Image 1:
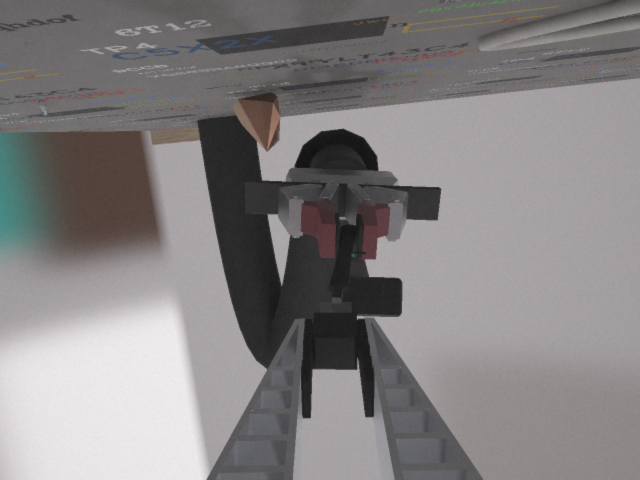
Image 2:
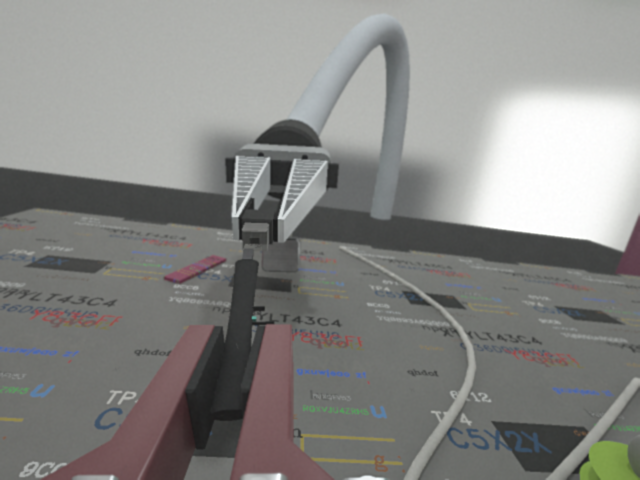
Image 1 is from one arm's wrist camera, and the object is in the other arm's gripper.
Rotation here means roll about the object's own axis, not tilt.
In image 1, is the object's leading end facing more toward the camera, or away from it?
Toward

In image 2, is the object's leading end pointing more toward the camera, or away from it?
Away
